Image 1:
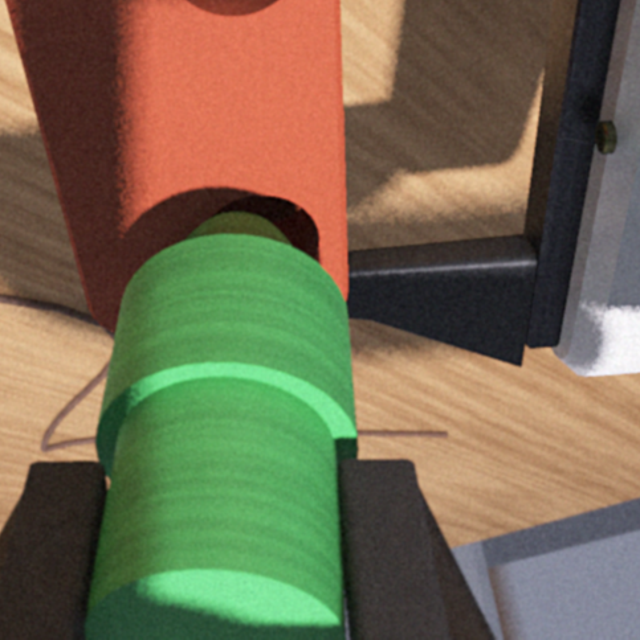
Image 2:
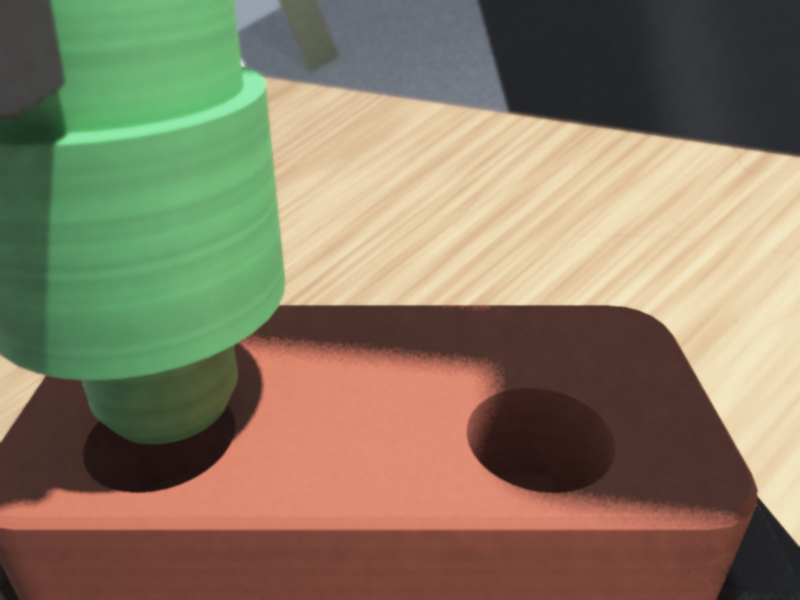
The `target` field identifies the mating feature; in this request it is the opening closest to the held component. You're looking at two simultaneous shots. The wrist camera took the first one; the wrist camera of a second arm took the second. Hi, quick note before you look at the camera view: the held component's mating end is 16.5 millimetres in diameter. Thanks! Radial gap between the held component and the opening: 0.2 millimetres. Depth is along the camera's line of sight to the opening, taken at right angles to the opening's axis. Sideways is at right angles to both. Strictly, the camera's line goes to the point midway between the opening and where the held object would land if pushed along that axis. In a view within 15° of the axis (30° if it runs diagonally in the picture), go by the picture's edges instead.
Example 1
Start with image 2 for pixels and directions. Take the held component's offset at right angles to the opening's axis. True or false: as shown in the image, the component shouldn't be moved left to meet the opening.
False
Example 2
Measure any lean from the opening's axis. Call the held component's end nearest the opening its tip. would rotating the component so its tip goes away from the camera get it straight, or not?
yes
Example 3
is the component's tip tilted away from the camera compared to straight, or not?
no
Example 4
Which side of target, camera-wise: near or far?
Far.
